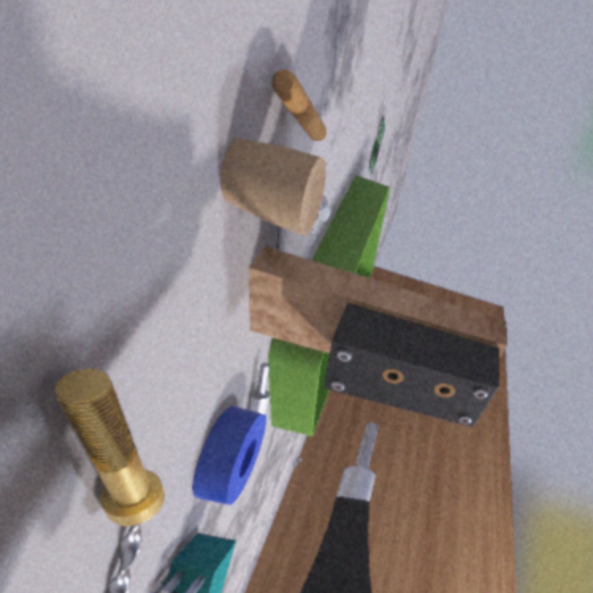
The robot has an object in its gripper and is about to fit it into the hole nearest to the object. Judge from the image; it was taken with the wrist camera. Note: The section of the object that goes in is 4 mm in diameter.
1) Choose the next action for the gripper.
Shift the object 0.003 m to the right and 0.003 m further from the camera. Then slide it straight in.
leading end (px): (372, 424)
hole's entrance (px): (393, 376)
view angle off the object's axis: 56°
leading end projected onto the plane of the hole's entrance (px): (387, 368)
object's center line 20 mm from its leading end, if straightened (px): (357, 480)
